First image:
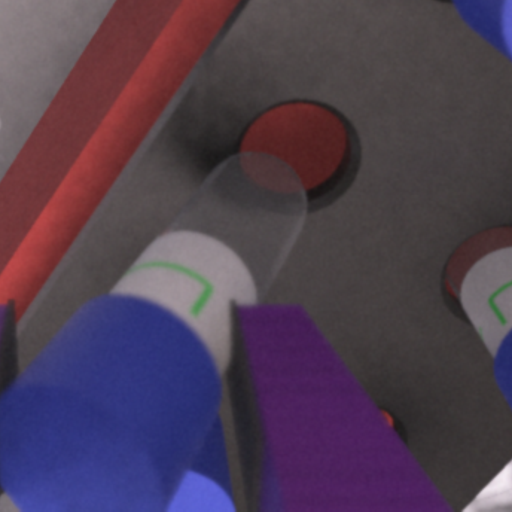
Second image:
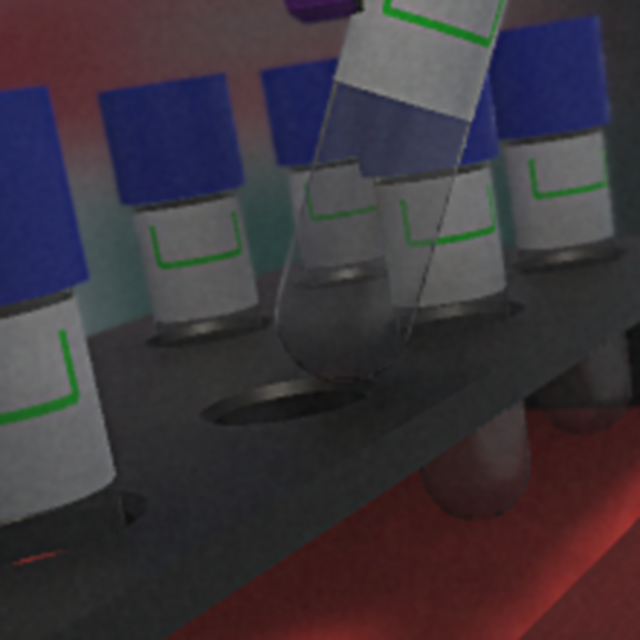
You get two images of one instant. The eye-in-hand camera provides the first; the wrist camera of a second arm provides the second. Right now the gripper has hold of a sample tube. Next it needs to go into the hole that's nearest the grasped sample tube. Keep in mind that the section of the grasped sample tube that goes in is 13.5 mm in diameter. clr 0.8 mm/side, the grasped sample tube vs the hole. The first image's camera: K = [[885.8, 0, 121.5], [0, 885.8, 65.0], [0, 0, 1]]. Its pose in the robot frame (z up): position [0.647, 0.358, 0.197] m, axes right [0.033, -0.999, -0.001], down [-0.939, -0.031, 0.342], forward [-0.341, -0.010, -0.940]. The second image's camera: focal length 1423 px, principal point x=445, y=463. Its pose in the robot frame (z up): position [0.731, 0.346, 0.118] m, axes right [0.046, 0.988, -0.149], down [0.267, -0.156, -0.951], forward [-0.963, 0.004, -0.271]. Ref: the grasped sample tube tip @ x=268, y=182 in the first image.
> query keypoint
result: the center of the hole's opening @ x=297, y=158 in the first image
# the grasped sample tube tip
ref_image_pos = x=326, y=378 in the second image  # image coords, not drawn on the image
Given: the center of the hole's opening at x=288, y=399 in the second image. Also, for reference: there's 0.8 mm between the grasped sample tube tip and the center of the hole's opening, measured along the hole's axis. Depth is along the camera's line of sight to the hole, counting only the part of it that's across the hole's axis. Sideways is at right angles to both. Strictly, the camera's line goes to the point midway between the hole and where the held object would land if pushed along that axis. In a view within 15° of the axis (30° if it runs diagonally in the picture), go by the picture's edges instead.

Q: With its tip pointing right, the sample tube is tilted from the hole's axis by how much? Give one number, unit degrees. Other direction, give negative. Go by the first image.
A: 23
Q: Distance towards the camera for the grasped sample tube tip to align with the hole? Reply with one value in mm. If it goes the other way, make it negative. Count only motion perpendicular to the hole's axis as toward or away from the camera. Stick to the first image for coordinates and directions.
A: 1.6
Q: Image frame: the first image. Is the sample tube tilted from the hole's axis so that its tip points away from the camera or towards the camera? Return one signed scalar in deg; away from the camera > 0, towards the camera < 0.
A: 10
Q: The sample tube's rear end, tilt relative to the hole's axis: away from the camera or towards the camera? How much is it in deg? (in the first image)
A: 10° towards
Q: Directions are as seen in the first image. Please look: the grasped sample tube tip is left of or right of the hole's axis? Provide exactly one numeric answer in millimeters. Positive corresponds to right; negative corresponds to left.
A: -4.8
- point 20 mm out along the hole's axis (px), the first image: x=329, y=235
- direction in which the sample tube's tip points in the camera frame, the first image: [0.42, -0.30, 0.86]
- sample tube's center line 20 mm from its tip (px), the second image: x=380, y=182
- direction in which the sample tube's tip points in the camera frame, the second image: [-0.28, 0.93, 0.24]
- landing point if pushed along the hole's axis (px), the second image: x=327, y=386
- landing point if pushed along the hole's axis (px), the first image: x=267, y=179
